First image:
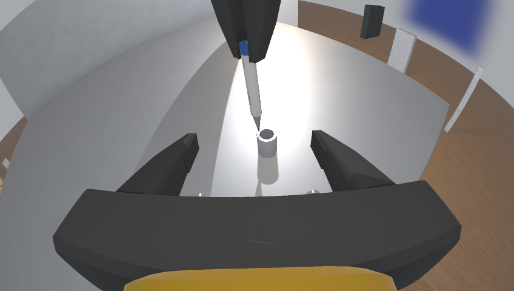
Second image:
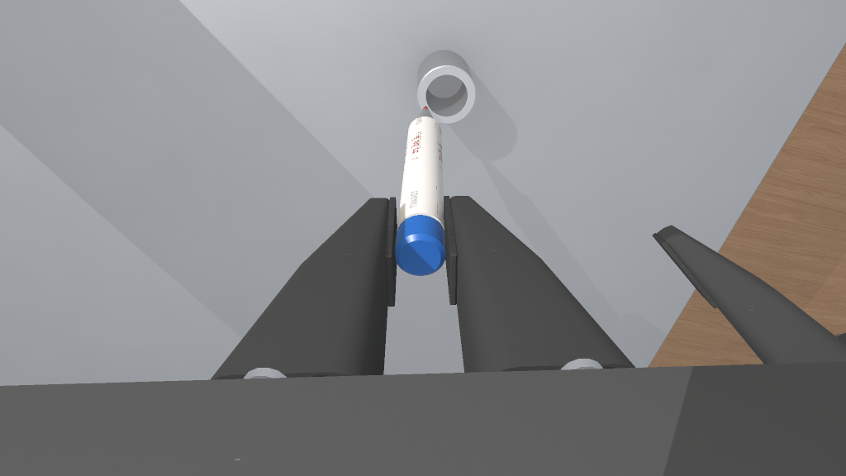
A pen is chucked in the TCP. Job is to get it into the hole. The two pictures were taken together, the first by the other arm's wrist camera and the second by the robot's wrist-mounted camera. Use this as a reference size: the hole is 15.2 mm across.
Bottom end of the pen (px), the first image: (258, 131)
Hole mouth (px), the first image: (266, 134)
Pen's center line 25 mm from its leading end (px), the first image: (256, 112)
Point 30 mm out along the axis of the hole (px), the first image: (265, 111)
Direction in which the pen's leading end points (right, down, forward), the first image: [0.10, 0.64, 0.76]
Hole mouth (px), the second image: (446, 96)
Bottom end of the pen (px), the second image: (425, 107)
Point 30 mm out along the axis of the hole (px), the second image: (451, 122)
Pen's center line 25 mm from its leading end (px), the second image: (424, 132)
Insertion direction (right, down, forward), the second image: [-0.02, -0.51, 0.86]
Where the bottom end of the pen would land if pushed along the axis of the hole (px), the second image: (425, 105)
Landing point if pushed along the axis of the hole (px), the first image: (259, 132)

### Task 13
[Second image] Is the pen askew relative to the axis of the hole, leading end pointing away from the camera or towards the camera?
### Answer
Towards

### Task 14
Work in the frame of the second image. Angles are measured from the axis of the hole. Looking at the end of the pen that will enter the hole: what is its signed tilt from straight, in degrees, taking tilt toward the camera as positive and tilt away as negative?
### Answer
2°

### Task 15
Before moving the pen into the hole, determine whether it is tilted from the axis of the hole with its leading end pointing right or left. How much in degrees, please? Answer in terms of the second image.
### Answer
2° right

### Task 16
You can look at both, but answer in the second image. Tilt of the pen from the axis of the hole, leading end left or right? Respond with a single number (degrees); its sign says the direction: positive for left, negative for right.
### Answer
-2

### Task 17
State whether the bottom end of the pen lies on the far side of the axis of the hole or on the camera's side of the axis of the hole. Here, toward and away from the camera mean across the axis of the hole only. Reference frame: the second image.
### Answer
Far side

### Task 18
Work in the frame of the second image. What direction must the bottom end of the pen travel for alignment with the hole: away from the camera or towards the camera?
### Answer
Towards

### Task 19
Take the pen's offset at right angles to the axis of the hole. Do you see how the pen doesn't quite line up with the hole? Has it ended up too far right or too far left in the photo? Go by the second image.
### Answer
It's ended up too far left.

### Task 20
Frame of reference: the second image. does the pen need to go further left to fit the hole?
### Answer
no
